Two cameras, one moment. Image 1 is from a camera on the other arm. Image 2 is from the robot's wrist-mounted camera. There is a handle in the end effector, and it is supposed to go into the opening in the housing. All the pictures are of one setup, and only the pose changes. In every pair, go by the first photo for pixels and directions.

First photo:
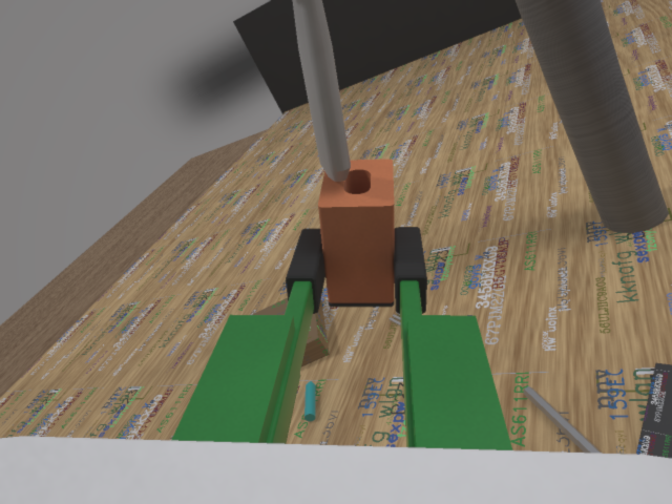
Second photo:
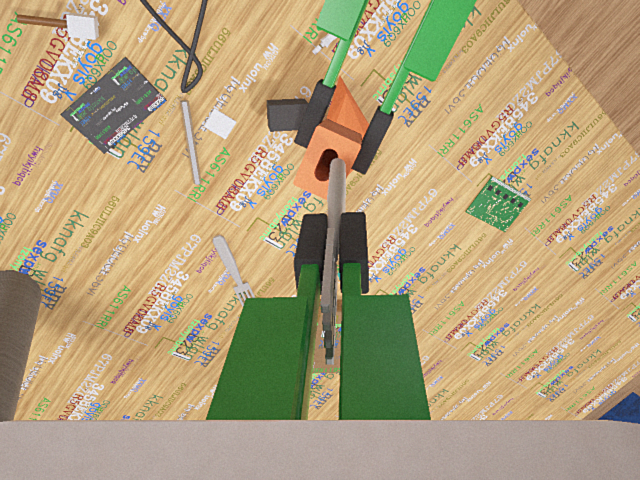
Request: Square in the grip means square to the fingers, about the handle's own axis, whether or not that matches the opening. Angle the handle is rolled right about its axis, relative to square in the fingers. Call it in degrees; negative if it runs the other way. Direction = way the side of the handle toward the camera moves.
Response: 0
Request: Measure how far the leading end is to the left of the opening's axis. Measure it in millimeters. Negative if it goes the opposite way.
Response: +6.0
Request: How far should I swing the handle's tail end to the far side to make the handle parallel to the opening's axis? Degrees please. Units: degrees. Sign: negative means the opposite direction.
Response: -9
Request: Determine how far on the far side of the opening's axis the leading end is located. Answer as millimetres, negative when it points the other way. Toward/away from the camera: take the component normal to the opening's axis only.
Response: -0.1
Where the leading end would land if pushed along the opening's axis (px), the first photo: [337, 182]
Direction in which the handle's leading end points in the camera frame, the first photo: [0.16, 0.87, 0.46]
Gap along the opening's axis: 1.8 mm

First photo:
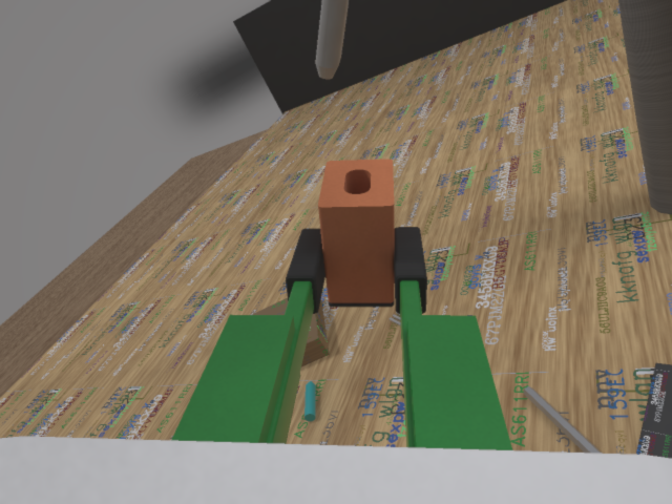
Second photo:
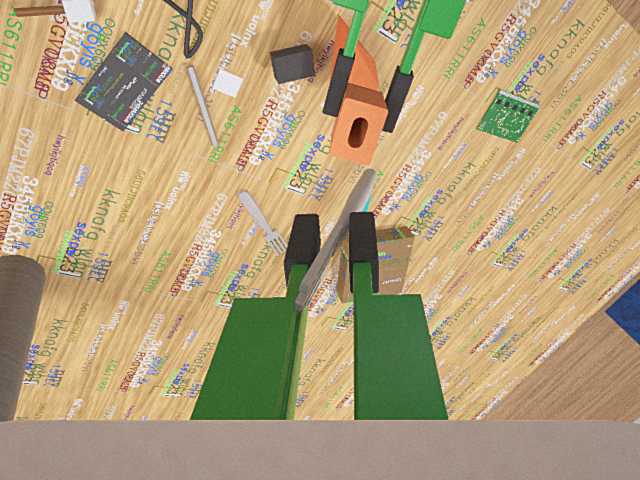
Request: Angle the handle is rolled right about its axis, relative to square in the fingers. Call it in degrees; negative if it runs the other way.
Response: -21
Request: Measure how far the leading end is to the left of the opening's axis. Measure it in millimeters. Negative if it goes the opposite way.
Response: +7.0
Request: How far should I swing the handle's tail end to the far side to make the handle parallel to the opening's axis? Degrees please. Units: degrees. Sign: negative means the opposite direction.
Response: +3
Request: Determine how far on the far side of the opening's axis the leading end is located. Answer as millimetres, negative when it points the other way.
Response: +12.2
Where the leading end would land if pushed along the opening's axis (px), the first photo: [334, 164]
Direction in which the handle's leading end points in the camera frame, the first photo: [-0.13, 0.77, 0.62]
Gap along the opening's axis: 28.7 mm

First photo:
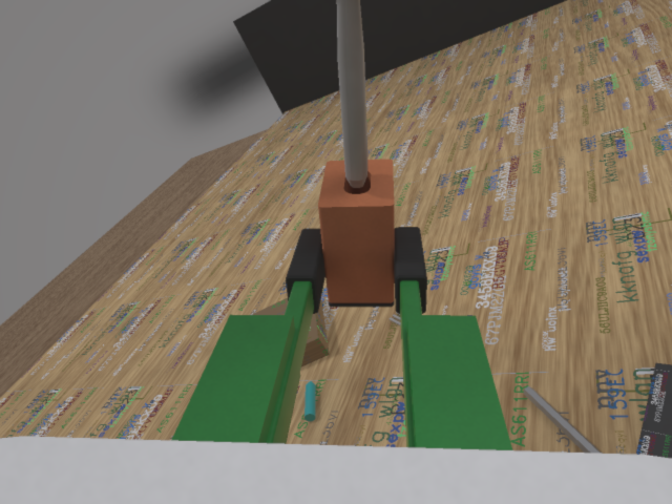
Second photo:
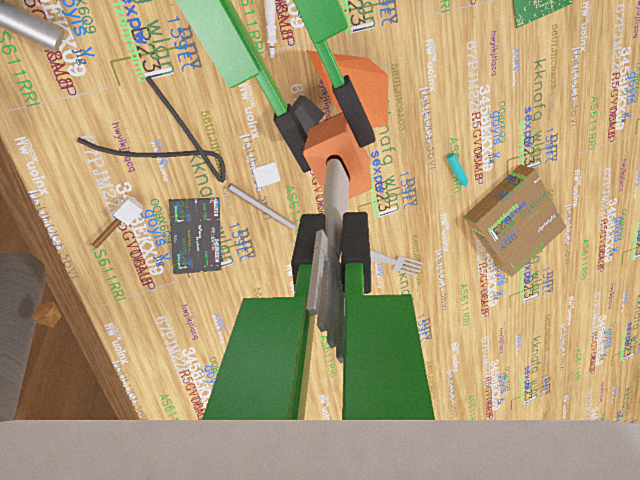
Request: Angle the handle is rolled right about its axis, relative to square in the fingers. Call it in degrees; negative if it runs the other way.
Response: +22
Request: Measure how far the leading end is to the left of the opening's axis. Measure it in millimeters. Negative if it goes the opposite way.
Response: 0.0
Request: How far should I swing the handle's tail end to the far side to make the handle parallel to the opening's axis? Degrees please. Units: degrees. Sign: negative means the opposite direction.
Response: 0
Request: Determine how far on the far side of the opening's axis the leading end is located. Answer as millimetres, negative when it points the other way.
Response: -0.2
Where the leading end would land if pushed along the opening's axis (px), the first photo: [357, 181]
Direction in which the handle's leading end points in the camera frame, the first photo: [0.07, 0.80, 0.59]
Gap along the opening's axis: 0.2 mm

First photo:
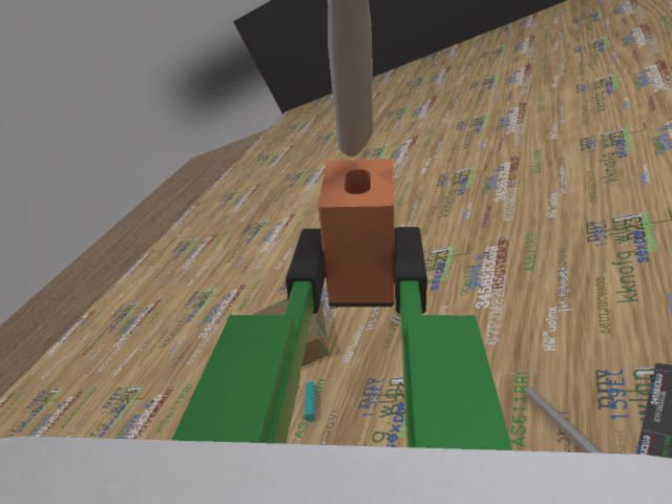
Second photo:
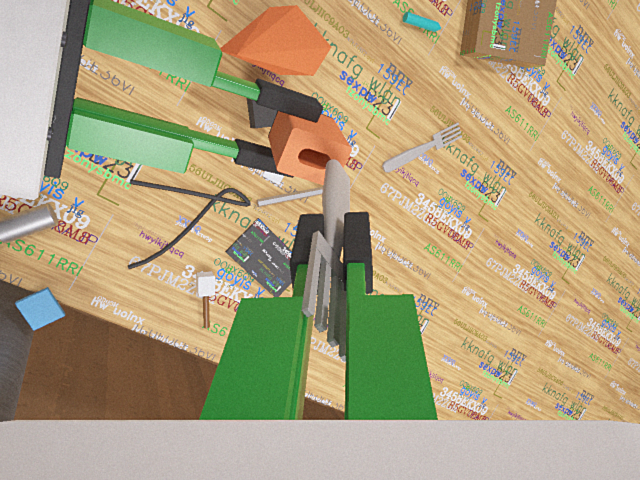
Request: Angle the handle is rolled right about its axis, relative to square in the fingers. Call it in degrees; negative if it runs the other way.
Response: +29
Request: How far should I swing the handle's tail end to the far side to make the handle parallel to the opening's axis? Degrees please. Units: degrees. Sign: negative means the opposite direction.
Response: +16
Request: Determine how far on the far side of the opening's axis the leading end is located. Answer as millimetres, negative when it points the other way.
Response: +10.2
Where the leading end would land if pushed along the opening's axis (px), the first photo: [357, 166]
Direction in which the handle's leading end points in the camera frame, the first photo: [0.08, 0.61, 0.79]
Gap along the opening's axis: 6.0 mm

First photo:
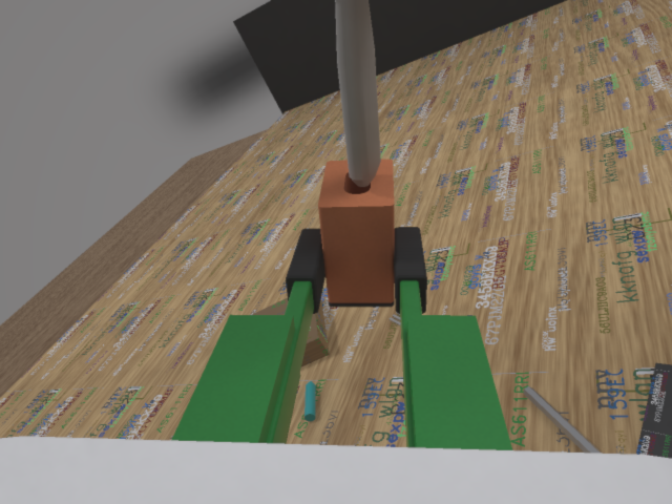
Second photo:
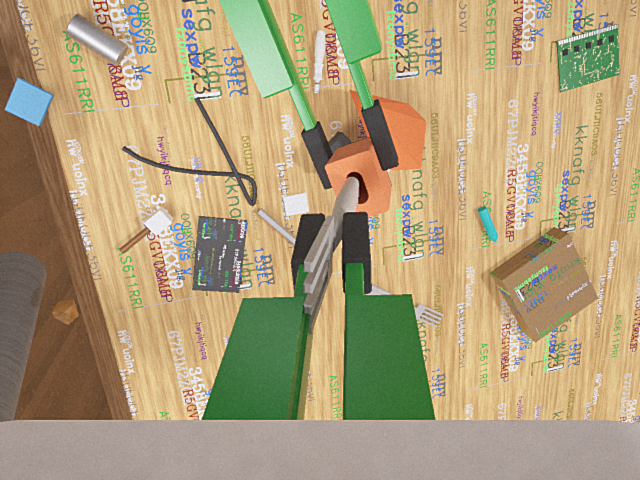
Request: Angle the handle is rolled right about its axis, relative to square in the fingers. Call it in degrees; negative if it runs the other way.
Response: -5
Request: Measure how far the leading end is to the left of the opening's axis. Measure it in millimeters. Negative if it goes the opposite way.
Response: -2.6
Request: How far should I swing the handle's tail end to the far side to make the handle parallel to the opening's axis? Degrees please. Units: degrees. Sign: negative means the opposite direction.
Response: +3
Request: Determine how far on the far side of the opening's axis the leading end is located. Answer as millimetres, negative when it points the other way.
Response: +0.1
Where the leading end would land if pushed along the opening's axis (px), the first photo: [366, 180]
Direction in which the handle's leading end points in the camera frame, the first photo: [0.11, 0.77, 0.63]
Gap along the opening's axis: 0.4 mm
